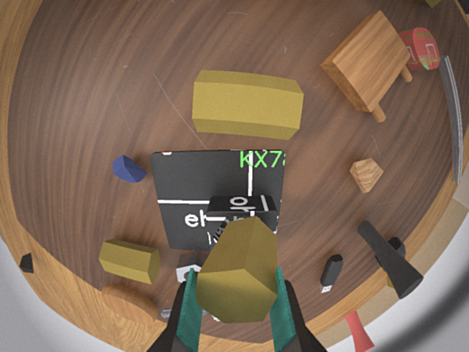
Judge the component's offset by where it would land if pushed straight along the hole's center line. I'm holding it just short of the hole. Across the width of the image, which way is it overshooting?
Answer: To the right.
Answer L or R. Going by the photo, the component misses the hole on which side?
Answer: R
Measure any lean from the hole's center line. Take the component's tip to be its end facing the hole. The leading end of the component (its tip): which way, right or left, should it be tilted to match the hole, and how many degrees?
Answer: Left, 10°
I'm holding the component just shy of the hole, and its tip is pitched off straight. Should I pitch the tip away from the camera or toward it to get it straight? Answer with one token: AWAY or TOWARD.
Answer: TOWARD
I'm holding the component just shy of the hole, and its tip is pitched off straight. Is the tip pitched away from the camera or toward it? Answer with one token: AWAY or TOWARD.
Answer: AWAY
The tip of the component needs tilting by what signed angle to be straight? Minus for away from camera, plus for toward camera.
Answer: +15°
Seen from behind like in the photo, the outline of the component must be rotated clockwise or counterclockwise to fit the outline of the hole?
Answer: clockwise
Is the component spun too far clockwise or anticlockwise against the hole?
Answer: anticlockwise
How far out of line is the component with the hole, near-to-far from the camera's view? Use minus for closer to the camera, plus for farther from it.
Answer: -1.6 mm
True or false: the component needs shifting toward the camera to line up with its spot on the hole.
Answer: False
